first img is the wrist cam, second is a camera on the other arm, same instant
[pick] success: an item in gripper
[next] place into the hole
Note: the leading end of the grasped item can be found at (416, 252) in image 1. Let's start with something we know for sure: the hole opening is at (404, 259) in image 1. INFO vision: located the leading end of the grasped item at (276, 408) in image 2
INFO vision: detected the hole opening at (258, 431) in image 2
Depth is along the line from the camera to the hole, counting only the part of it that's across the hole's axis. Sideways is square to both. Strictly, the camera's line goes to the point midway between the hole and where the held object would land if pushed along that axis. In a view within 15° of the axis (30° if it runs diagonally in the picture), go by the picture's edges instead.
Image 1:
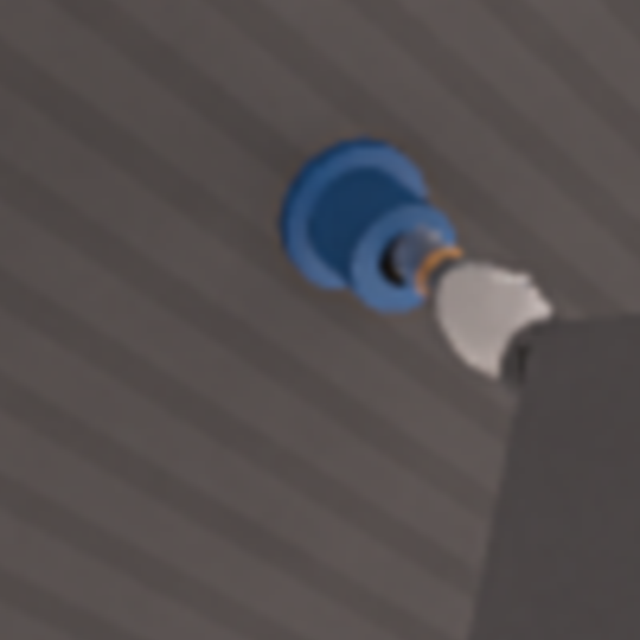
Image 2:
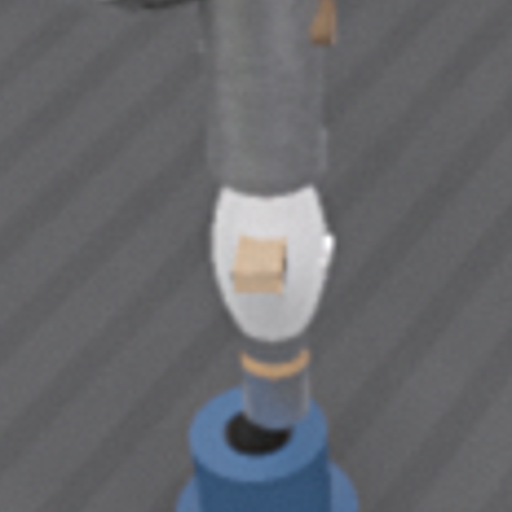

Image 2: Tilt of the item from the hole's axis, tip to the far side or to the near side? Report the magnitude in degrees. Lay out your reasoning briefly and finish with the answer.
If it were straight, the item would be seen about 45° from end-on
It's seen about 48° from end-on
Its back end leans 48 - 45 = 3° to the far side, so its tip points to the near side
So: 3° to the near side
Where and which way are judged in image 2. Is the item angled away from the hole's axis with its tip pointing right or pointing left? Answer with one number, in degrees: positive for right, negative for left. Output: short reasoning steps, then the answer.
Tip at (276, 408)
30 mm back along its center line: (263, 85)
If it were straight, that would be at (246, 101)
The difference has a component of 18.3 px right
At about 14.82 px/mm, that's 18.3 / 14.82 = 1.2 mm
Its back end leans asin(1.2 / 30) = 2° that way, so its tip points left
So: -2
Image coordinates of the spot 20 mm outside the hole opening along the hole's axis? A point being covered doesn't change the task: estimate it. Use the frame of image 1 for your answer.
(518, 356)
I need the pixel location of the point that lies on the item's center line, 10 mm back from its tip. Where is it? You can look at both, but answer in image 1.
(466, 296)
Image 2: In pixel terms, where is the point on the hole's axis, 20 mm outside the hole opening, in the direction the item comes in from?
(237, 240)
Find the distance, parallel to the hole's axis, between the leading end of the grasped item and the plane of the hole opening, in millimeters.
2.1 mm
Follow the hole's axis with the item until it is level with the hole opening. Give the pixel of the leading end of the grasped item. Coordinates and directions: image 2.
(278, 427)
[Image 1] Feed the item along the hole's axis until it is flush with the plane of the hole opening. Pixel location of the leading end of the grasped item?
(405, 243)
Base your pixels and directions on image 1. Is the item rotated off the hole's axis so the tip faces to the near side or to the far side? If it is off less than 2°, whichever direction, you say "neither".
far side
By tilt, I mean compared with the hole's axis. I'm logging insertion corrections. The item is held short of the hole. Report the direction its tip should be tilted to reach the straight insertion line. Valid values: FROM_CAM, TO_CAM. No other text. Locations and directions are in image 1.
TO_CAM
